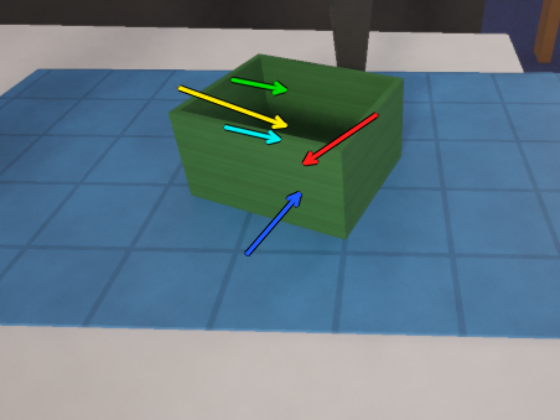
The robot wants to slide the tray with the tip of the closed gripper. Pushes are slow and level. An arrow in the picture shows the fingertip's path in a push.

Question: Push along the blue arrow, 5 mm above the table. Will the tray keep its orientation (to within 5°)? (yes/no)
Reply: no
